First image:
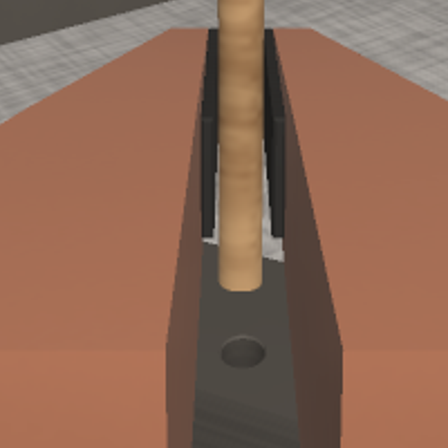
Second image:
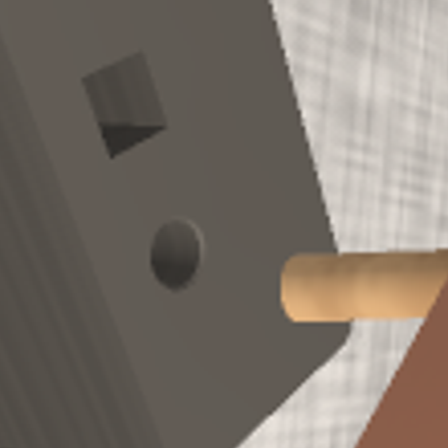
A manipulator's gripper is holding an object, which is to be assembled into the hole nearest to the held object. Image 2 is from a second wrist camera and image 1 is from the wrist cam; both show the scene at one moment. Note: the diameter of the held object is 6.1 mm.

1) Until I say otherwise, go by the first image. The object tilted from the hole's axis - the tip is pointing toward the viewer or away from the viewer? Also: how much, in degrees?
toward, 9.5°

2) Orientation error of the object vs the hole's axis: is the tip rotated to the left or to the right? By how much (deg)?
left, 1.4°

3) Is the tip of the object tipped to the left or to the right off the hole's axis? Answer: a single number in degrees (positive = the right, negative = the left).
-1.4

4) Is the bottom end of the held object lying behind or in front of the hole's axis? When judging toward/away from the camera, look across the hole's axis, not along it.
in front

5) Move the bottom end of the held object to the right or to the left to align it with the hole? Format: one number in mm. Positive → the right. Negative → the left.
0.1
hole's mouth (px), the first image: [242, 351]
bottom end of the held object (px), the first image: [240, 280]
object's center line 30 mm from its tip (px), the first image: [240, 75]
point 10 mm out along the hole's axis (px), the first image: [241, 296]
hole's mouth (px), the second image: [179, 253]
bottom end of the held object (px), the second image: [298, 288]
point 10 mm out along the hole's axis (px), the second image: [268, 262]
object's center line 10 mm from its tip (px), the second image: [402, 284]
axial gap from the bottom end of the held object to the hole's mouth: 14.7 mm
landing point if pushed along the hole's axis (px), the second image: [165, 275]
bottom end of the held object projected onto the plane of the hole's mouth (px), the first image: [242, 363]

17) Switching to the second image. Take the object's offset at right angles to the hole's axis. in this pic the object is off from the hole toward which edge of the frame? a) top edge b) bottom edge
b

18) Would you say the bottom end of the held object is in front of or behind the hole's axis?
in front
